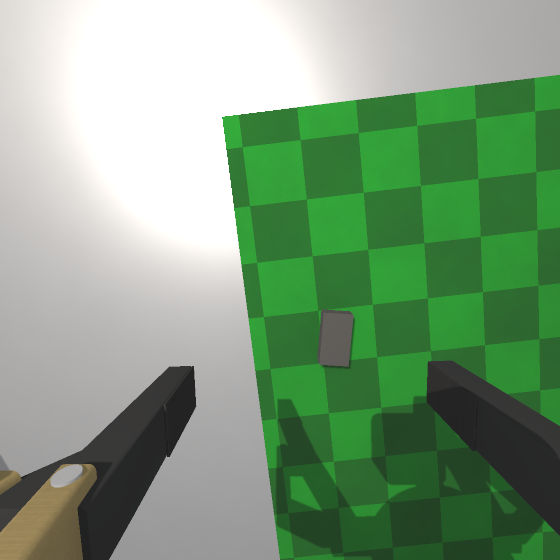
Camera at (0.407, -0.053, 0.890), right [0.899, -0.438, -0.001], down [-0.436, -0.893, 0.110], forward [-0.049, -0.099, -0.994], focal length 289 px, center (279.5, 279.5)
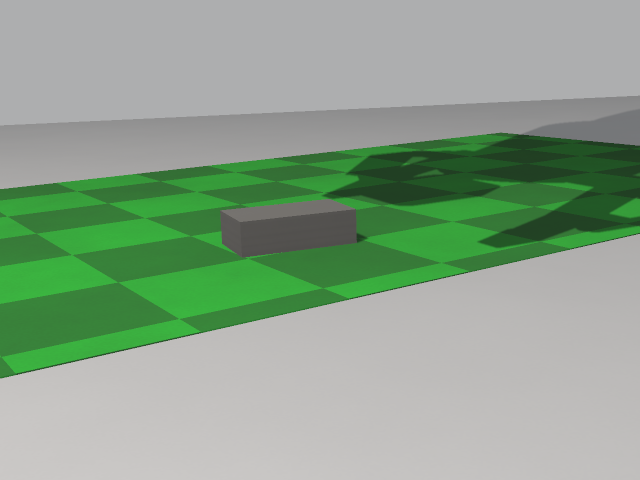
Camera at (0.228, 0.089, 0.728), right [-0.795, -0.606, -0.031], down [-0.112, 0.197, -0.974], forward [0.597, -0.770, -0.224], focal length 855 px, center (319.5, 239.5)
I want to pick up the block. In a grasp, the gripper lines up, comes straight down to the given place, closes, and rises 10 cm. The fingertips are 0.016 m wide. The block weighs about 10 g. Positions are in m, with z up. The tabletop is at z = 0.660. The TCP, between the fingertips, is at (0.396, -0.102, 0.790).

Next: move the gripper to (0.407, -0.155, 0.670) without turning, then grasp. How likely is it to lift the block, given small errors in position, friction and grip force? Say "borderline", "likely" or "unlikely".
borderline

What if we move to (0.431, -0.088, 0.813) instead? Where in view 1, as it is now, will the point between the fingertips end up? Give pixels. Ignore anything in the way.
(414, 327)

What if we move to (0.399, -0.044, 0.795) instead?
(246, 235)

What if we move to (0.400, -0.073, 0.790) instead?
(287, 309)

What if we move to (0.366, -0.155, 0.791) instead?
(299, 537)
